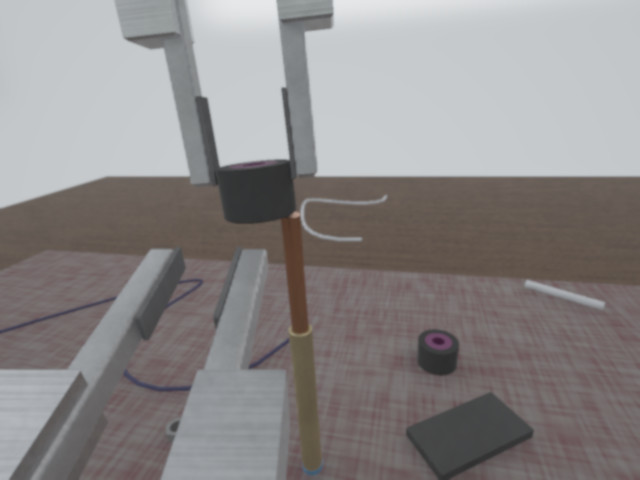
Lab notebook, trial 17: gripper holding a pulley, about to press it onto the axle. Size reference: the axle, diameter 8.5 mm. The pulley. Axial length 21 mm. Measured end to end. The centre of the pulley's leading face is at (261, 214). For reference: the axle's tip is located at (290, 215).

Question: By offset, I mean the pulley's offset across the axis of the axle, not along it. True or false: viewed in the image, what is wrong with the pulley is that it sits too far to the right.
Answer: False

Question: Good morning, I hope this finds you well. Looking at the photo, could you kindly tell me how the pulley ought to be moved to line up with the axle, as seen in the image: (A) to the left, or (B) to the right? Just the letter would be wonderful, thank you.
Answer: B

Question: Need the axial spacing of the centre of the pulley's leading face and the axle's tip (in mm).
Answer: 1.7 mm

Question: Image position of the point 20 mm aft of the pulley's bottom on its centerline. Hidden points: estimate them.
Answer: (253, 166)

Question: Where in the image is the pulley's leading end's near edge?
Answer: (260, 223)

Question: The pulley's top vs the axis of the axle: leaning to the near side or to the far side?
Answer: far side

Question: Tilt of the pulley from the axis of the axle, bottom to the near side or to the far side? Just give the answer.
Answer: near side

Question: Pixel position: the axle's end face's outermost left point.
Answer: (280, 216)

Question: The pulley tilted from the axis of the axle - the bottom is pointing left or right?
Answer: right

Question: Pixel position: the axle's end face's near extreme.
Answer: (290, 218)

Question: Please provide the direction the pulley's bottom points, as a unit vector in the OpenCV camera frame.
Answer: [0.10, 0.95, 0.31]

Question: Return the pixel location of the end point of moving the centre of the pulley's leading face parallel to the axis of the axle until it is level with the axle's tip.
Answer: (261, 218)

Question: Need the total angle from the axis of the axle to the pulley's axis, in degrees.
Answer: 5 degrees
